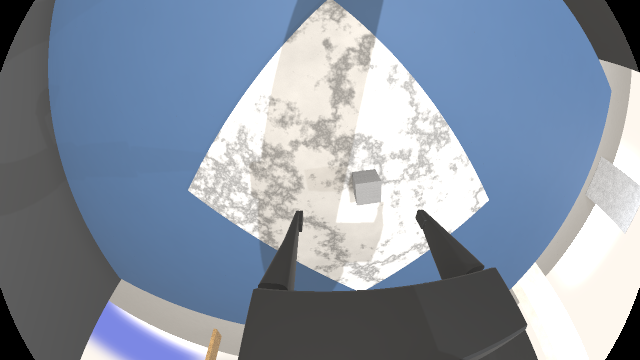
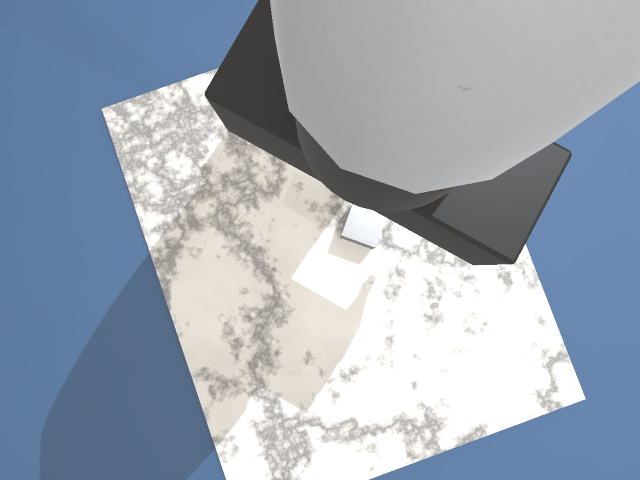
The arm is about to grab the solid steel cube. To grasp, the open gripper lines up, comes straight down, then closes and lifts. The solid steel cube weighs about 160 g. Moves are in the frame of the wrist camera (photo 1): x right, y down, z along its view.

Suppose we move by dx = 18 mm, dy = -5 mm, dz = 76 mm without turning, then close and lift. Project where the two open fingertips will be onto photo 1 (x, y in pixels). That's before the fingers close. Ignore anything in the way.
(324, 199) and (402, 199)

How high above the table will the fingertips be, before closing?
10 mm

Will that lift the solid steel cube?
No.
